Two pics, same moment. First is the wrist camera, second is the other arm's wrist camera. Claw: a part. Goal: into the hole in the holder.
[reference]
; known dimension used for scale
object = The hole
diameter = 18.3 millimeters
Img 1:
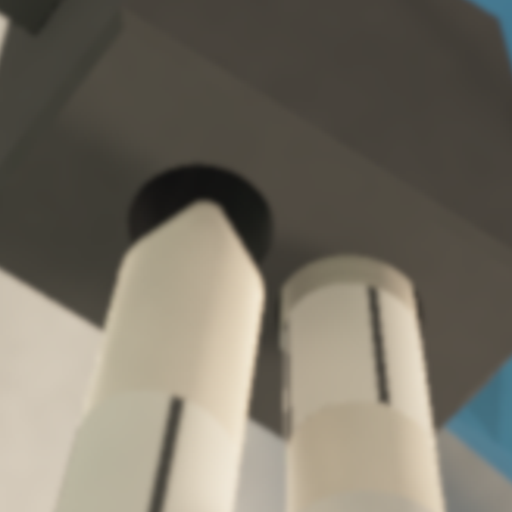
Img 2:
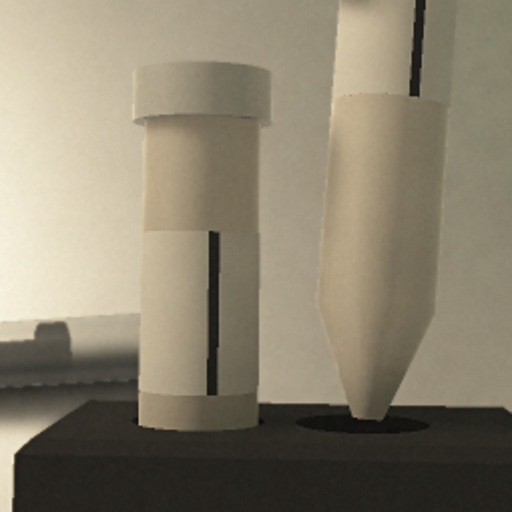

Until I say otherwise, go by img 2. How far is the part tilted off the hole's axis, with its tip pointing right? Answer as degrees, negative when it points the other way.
-4
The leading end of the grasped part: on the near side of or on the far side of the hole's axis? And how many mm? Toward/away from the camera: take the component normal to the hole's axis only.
Near side, 2.1 mm
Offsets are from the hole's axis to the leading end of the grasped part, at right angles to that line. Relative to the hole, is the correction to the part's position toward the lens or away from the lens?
Away from the lens
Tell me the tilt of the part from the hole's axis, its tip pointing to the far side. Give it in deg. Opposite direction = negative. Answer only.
-3
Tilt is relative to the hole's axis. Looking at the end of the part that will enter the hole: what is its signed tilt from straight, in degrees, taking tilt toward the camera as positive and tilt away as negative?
3°
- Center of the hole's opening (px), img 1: x=200, y=226
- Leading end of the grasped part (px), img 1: x=205, y=216
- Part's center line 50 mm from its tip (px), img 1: x=144, y=507
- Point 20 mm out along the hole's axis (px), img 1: x=195, y=327
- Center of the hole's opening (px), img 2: x=361, y=423
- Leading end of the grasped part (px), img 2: x=367, y=418
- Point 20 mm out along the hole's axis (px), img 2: x=362, y=276
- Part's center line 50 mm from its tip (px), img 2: x=393, y=57
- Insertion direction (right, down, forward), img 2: [-0.01, 1.00, -0.09]
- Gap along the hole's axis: 1.0 mm
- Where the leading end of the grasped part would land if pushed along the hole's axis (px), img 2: x=367, y=425
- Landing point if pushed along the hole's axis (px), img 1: x=205, y=212
